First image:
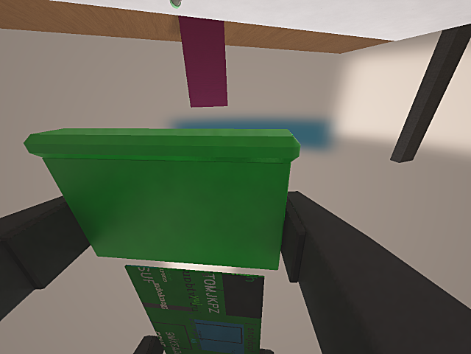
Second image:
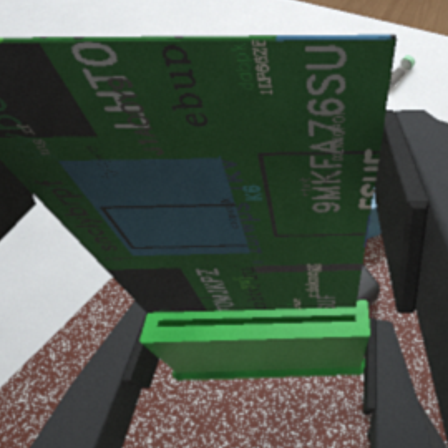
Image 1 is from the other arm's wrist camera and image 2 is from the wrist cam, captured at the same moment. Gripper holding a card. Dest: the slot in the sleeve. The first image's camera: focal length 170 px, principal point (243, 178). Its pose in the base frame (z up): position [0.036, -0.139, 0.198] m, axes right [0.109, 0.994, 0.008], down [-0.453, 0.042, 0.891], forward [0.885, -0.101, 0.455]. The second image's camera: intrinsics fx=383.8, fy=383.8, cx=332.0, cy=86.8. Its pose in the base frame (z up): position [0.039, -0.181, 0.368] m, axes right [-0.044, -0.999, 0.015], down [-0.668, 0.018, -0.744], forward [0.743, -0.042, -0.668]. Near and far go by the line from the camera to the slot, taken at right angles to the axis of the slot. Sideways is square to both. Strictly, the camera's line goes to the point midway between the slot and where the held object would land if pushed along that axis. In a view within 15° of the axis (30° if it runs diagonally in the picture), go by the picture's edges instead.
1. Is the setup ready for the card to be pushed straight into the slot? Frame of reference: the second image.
Yes. It's lined up and straight, so guide it straight in.
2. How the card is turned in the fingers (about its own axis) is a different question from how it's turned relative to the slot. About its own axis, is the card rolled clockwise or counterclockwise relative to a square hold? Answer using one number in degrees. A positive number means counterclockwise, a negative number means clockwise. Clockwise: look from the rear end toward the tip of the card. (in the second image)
0
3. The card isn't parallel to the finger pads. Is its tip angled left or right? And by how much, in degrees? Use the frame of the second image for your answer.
0 deg
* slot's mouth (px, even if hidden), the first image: (187, 251)
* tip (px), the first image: (192, 270)
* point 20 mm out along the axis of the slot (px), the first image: (195, 287)
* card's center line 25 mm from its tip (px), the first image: (200, 308)
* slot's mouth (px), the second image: (257, 320)
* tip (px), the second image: (252, 308)
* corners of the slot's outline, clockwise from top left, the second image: (160, 319), (353, 314), (354, 321), (158, 327)
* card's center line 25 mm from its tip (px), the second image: (237, 269)
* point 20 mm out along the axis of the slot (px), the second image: (247, 294)
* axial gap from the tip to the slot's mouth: 9.9 mm
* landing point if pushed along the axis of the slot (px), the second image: (257, 321)
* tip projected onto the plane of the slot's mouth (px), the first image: (188, 252)
